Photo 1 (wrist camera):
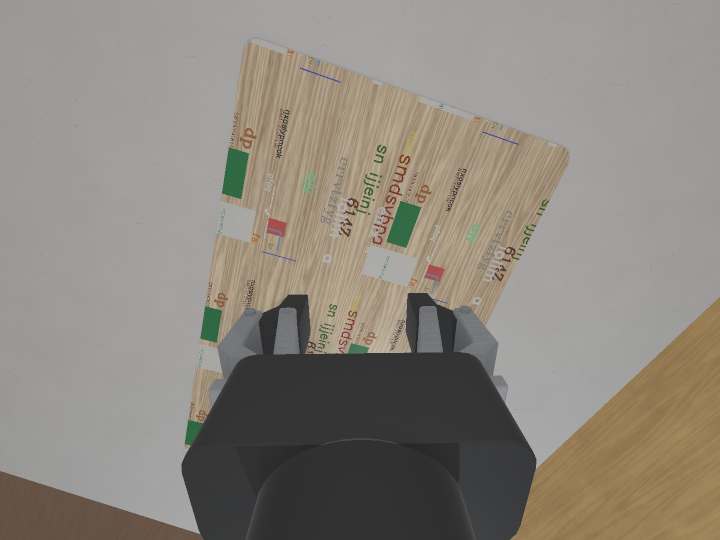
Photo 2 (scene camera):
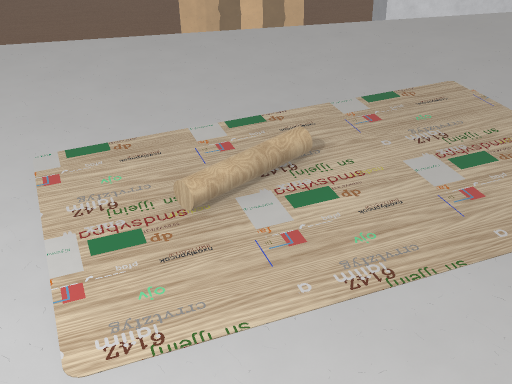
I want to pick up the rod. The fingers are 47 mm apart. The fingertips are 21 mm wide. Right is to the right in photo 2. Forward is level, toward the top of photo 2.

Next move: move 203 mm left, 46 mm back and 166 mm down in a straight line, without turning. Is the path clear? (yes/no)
no
